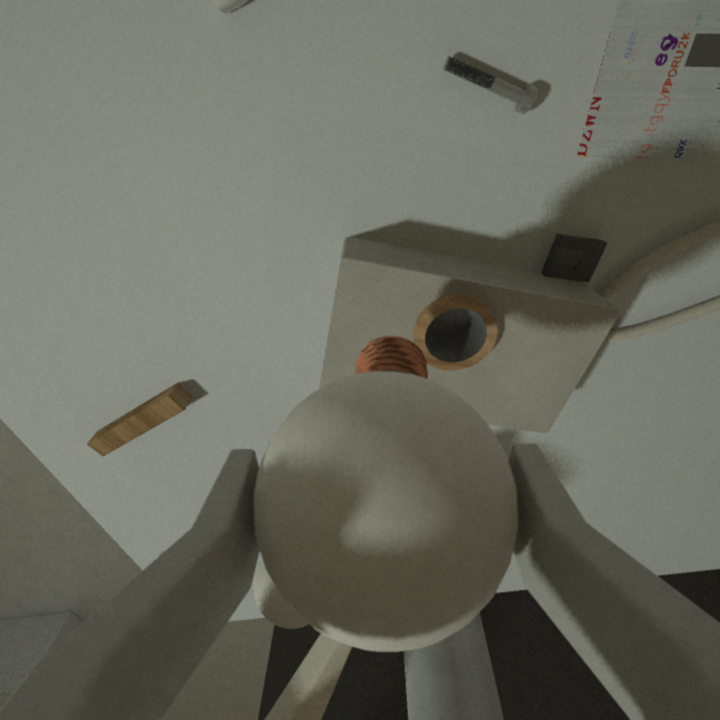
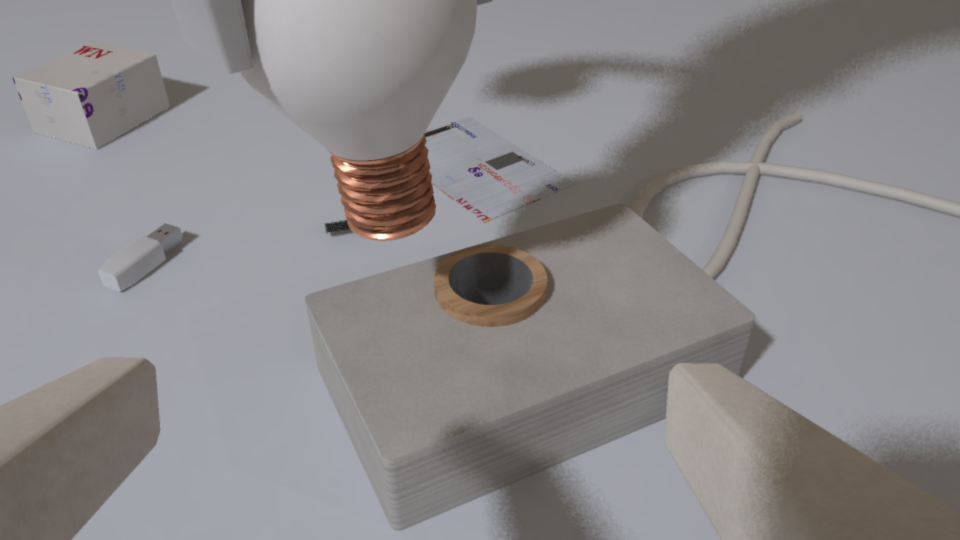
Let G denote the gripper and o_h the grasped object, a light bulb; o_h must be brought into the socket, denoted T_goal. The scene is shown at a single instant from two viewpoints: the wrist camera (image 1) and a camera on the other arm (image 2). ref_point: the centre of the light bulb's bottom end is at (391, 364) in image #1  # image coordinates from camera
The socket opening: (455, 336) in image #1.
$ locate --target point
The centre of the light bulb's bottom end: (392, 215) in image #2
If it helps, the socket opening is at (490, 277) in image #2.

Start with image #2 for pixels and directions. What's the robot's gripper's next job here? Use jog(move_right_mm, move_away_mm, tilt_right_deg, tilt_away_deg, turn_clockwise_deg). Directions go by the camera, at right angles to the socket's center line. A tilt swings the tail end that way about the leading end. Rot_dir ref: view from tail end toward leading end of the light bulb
jog(28.9, 11.6, 5, 1, 0)
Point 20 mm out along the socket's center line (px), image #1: (465, 361)
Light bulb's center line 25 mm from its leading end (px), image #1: (389, 406)
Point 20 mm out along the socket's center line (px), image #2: (491, 226)
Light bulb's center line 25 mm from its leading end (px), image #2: (376, 137)
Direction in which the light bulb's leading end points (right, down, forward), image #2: [0.09, 0.77, 0.63]
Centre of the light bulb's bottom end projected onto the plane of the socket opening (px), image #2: (399, 304)
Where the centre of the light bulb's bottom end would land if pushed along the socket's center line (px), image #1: (387, 323)
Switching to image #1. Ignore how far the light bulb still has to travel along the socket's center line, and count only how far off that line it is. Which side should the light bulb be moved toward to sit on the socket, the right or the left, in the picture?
right
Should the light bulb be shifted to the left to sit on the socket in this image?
No
